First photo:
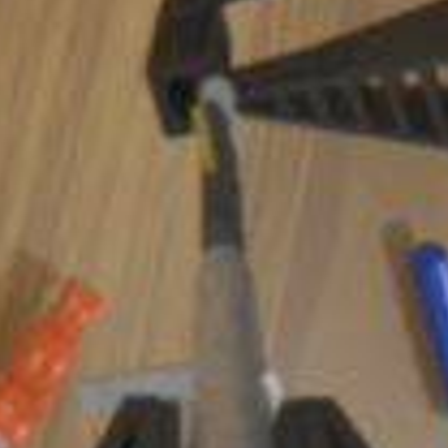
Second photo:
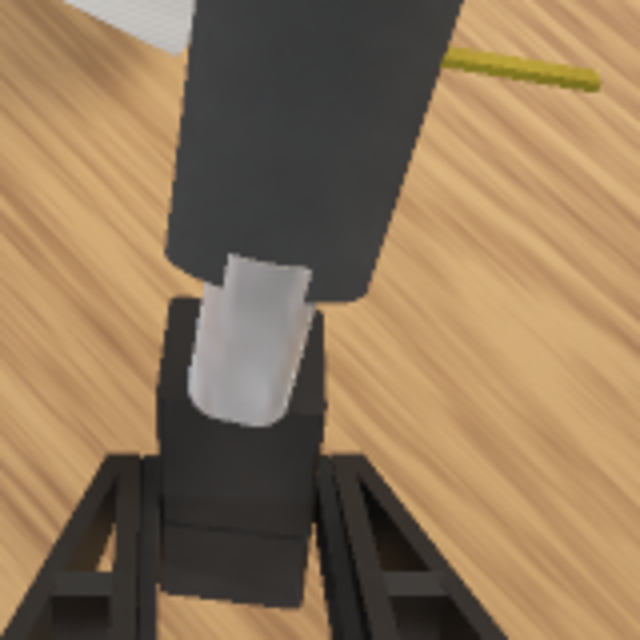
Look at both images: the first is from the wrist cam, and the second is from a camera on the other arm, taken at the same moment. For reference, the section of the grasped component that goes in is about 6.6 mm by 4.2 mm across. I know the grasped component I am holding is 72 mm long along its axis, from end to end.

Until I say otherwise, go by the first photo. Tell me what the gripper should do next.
Swing the grasped component's rear end 3 degrees to the left and 7 degrees further from the camera, pivoting on its tip. Turn it 3 degrees anticlockwise, as seen from its rear end. Shift the grasped component 4.3 mm to the left and 1.4 mm further from the camera. Then slide it straight in.
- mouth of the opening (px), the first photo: (185, 98)
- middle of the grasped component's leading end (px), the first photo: (217, 99)
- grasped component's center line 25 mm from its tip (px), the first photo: (222, 196)
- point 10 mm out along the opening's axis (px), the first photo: (178, 140)
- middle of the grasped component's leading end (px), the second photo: (237, 393)
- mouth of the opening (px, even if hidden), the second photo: (243, 351)
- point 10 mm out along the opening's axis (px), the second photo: (248, 245)
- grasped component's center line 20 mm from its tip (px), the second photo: (285, 180)
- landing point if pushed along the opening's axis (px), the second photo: (236, 406)
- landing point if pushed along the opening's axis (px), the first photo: (218, 94)
